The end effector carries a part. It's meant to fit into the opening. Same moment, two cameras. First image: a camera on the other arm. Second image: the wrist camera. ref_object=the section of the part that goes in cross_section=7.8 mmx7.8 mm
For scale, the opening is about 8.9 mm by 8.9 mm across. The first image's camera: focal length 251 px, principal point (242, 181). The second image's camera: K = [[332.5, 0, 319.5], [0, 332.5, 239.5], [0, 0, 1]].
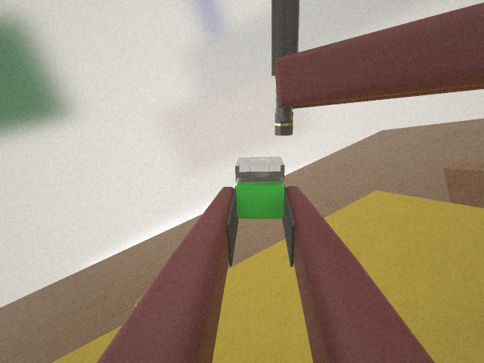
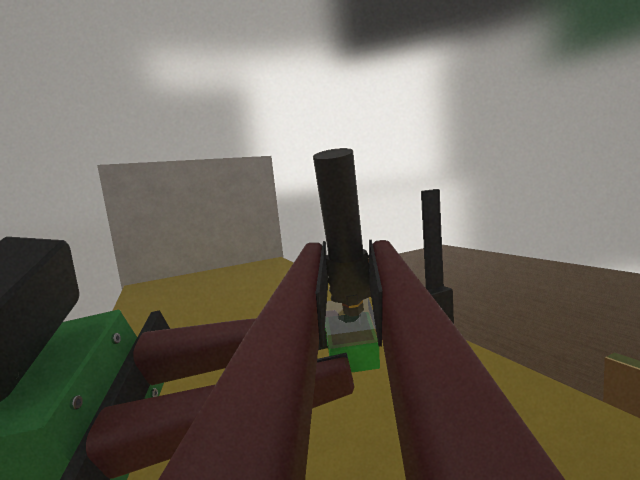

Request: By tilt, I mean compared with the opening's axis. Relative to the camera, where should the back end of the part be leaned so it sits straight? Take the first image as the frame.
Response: Away from the camera
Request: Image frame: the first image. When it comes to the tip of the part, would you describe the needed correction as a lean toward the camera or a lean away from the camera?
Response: Toward
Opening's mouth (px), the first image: (259, 160)
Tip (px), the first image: (283, 134)
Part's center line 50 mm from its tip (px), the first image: (285, 5)
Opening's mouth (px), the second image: (348, 314)
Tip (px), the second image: (353, 309)
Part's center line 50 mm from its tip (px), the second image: (337, 185)
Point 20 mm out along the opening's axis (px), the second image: (346, 275)
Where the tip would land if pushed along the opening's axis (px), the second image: (354, 332)
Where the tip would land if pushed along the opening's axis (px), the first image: (283, 160)
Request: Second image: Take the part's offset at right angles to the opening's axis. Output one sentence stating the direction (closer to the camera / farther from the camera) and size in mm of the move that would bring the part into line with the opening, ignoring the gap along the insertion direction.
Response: Move it 11 mm farther from the camera.
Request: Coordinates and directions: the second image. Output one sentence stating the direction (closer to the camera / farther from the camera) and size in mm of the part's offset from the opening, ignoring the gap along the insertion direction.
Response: The part is 11 mm closer to the camera.
